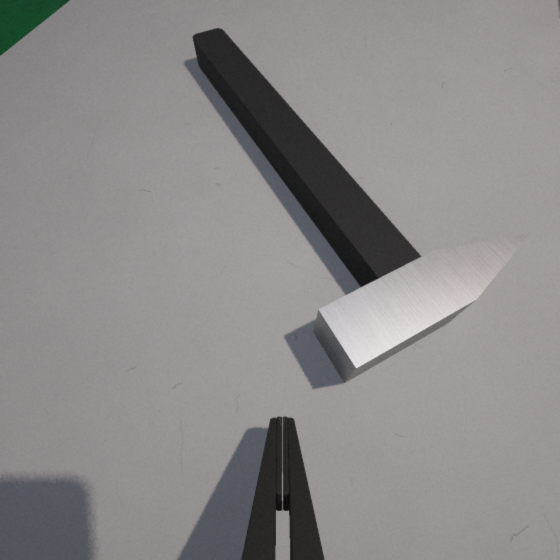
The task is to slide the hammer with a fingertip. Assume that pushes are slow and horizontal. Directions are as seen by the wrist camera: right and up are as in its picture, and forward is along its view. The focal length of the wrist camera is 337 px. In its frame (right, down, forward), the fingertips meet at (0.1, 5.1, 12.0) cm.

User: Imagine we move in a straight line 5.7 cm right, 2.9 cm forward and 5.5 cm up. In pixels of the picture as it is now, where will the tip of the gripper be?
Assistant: (409, 272)

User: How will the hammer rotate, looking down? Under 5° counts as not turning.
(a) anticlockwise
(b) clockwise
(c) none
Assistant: a
